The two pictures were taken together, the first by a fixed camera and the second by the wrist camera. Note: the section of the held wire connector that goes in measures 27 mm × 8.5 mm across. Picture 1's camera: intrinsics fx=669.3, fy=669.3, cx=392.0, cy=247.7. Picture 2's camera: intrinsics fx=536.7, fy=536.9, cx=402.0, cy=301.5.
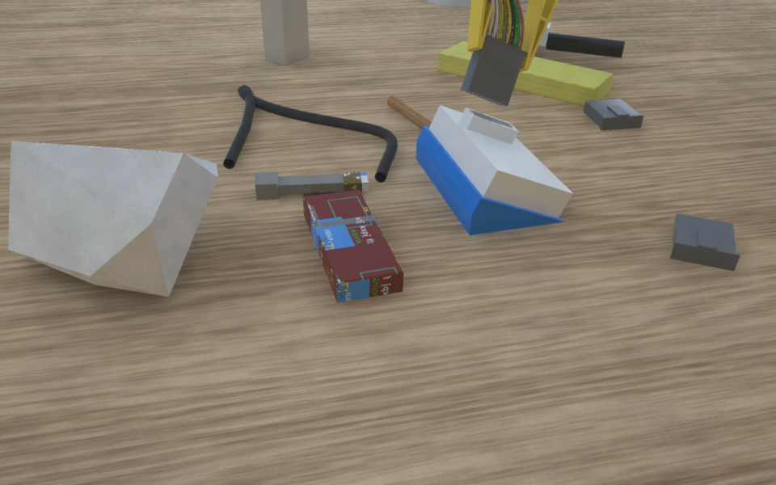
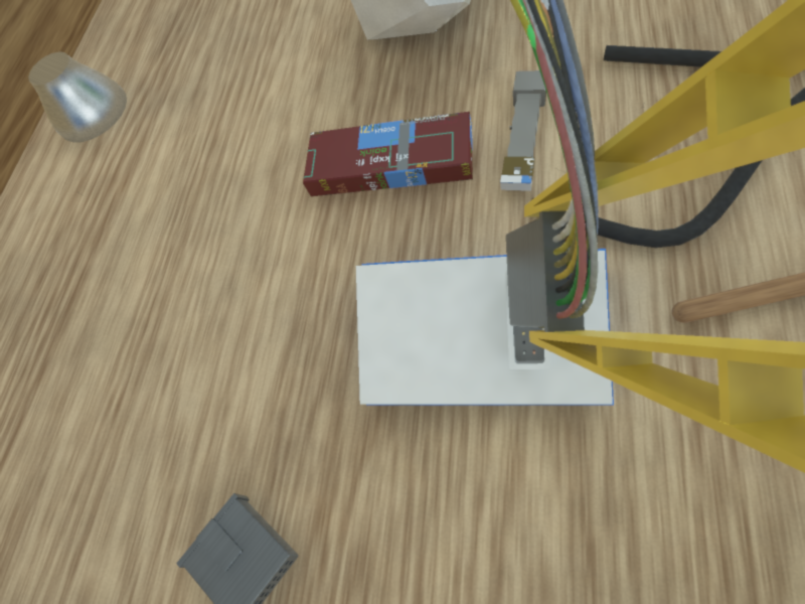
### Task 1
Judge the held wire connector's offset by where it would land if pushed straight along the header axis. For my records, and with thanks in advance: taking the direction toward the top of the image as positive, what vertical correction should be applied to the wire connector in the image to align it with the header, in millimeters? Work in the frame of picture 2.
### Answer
-11.5 mm

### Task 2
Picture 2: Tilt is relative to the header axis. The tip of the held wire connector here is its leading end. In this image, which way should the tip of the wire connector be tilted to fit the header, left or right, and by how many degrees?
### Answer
Right, 19 degrees

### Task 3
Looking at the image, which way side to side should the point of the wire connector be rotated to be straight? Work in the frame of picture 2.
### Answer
Right

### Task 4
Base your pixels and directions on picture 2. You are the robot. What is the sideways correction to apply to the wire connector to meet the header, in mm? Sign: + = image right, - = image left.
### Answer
+1.7 mm
